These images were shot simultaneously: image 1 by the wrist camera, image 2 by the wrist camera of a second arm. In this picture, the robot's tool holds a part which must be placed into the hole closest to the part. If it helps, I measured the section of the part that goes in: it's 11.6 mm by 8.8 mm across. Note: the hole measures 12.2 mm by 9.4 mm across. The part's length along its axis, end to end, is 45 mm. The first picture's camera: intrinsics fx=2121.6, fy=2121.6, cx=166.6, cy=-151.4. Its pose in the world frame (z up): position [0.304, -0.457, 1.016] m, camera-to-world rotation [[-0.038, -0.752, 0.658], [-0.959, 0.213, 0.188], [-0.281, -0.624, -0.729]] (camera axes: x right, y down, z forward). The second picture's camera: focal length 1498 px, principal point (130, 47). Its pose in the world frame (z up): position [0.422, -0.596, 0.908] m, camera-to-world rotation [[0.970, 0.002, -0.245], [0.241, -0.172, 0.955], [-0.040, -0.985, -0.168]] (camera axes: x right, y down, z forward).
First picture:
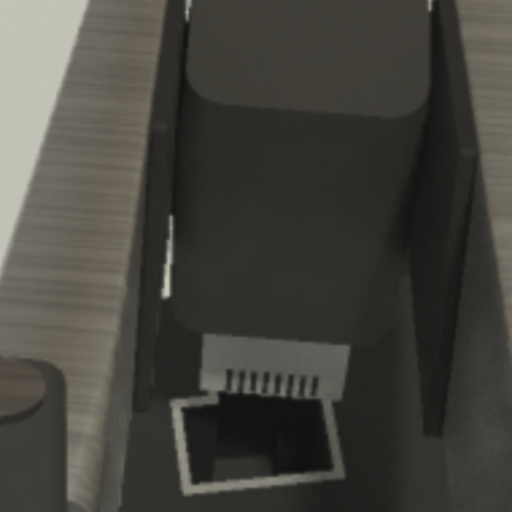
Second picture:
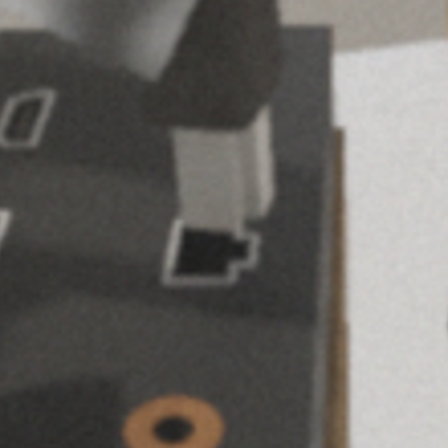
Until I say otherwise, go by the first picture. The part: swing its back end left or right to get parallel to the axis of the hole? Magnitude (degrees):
0°
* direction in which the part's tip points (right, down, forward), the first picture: [-0.02, 0.67, 0.74]
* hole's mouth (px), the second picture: (204, 250)
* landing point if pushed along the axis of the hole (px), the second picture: (227, 256)
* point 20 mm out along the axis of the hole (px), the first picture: (269, 317)
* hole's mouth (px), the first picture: (256, 438)
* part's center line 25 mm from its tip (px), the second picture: (208, 19)
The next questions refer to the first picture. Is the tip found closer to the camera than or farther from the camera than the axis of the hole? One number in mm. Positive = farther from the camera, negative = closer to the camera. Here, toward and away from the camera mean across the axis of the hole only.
+3
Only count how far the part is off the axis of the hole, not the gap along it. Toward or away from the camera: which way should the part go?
Toward the camera
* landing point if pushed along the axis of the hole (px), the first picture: (267, 405)
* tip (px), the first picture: (272, 360)
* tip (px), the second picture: (223, 204)
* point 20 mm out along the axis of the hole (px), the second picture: (193, 110)
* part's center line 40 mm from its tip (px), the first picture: (304, 77)
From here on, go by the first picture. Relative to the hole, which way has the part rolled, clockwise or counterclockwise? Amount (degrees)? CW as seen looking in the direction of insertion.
clockwise, 11°
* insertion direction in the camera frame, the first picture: [-0.02, 0.68, 0.74]
